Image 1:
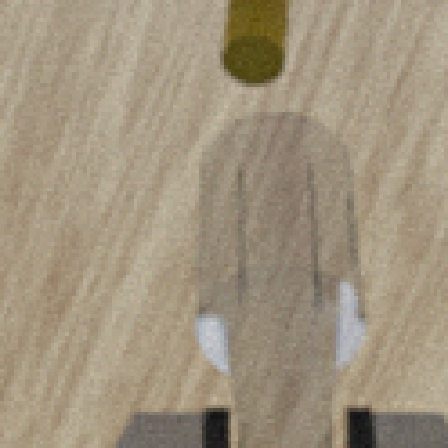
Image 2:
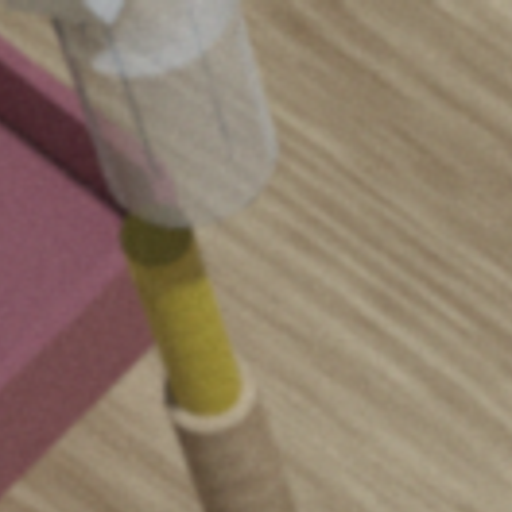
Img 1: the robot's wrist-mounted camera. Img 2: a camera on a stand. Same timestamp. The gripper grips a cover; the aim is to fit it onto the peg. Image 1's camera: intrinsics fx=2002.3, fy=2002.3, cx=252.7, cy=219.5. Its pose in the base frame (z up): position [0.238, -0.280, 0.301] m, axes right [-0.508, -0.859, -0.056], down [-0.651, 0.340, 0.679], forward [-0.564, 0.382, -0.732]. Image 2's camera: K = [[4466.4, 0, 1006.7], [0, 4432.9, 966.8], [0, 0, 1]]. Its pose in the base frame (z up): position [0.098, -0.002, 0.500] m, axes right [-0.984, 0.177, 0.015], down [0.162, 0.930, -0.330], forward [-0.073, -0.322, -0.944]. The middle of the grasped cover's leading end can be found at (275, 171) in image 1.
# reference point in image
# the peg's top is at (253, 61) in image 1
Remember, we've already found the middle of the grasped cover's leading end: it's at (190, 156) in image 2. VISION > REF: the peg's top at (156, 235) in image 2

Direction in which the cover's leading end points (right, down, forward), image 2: [0.01, 0.41, 0.91]
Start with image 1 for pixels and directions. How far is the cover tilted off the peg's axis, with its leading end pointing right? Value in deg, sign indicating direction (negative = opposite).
-4
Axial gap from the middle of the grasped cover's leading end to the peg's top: 12.2 mm
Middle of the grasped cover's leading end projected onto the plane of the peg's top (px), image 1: (281, 94)
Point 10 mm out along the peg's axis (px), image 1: (247, 124)
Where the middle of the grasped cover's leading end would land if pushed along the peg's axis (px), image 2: (212, 223)
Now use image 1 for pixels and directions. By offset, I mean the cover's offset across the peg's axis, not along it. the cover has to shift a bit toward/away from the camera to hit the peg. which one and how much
toward, 4.0 mm
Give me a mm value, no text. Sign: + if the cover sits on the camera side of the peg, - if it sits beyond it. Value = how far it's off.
-4.0
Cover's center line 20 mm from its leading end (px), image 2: (147, 20)
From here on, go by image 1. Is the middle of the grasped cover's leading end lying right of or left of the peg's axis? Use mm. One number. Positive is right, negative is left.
3.2
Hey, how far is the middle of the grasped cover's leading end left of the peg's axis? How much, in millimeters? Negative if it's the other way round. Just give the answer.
-3.2
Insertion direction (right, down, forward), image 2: [-0.02, 0.33, 0.94]
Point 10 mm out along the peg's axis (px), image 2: (137, 180)
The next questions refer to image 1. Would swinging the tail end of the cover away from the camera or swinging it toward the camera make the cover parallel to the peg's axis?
Away
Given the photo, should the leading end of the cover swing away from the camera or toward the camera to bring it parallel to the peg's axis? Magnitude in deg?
Toward, 3°
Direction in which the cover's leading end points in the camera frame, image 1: [-0.01, -0.64, 0.77]
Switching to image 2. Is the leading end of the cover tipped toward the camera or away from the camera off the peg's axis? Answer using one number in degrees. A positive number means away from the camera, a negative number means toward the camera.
-5
